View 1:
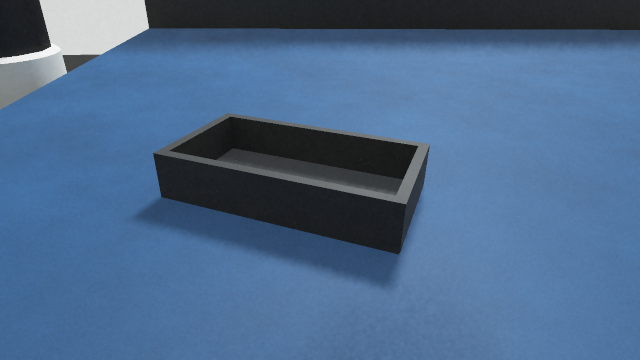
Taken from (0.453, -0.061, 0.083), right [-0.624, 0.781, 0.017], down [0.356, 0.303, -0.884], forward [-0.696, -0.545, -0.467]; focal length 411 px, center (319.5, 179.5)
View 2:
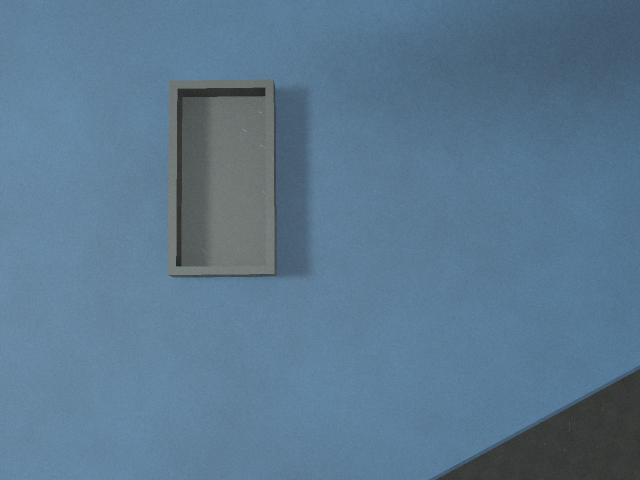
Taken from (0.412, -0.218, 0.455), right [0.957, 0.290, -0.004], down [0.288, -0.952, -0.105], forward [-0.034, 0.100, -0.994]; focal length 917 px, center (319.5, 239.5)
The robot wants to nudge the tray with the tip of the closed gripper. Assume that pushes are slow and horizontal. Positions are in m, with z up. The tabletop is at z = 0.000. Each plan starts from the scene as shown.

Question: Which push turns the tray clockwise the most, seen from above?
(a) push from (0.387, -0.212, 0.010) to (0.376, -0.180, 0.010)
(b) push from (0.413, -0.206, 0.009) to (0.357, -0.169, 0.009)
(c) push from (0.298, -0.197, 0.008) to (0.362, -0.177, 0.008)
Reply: (b)
